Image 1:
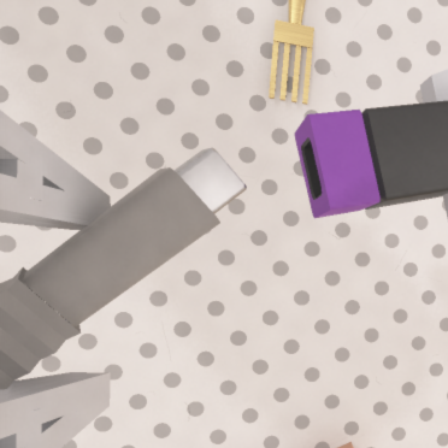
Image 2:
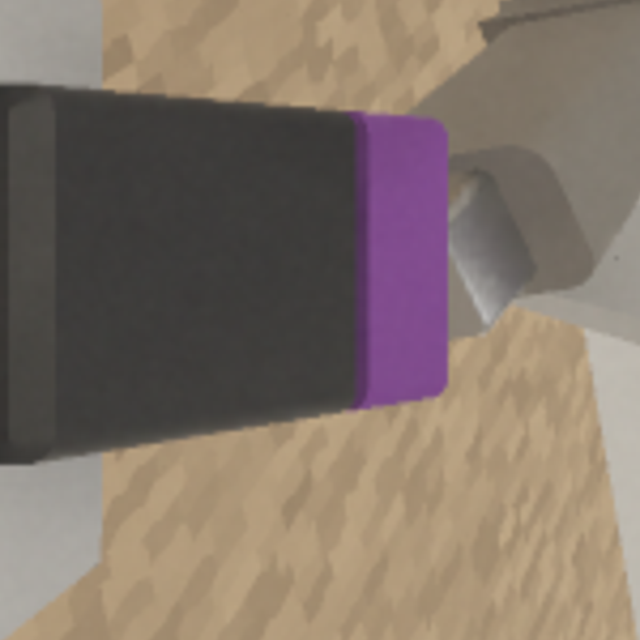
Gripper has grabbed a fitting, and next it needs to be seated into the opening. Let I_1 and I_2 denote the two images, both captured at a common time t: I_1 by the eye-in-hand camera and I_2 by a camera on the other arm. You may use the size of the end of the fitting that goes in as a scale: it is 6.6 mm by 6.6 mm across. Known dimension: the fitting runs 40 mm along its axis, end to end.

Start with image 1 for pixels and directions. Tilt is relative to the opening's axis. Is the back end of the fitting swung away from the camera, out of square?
No

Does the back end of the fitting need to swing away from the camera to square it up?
Yes

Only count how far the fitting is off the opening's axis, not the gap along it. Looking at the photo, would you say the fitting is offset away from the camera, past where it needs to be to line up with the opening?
Yes

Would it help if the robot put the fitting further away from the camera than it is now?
No

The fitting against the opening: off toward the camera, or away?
away

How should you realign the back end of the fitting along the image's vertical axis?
Tilt it up

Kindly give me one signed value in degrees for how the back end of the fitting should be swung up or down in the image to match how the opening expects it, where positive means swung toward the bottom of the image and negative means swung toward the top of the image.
-29°

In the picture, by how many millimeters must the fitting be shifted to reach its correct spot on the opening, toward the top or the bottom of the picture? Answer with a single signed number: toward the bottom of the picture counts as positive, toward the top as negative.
+1.7 mm
